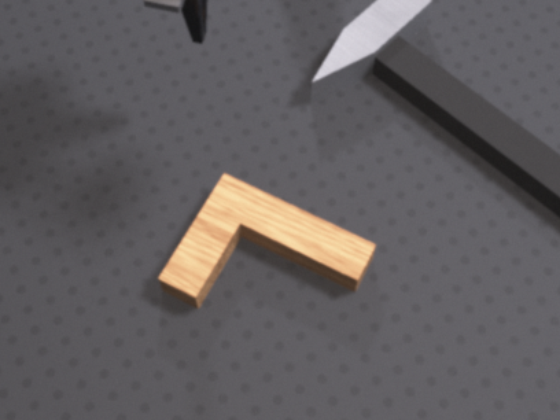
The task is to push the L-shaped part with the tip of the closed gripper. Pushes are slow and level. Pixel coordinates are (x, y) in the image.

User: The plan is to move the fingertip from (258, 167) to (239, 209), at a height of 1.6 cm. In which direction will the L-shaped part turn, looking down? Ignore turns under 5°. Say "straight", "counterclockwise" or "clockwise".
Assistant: counterclockwise
